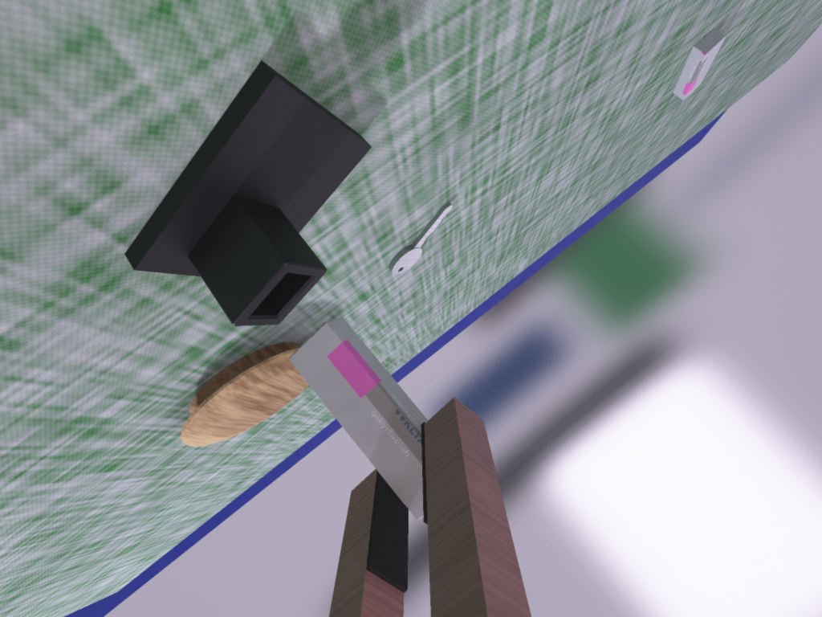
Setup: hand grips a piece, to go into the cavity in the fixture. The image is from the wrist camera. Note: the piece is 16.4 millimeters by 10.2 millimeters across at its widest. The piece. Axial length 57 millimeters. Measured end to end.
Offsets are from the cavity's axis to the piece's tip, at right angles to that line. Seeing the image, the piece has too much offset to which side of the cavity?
The right
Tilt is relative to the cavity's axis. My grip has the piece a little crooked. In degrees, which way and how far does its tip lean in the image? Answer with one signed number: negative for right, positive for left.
3°
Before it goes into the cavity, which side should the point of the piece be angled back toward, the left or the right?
It should be angled back toward the right.
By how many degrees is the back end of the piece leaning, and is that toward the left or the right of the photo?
3°, toward the right.
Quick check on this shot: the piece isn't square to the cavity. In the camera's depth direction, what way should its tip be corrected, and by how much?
Away from the camera, 9°
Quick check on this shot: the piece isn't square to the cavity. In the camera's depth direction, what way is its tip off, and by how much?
Toward the camera, 9°
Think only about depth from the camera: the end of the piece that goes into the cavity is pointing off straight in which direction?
Toward the camera
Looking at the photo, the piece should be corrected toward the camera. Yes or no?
Yes
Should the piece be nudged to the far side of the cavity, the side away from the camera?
No
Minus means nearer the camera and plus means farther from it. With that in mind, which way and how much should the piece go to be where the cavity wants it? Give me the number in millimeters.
-2 mm
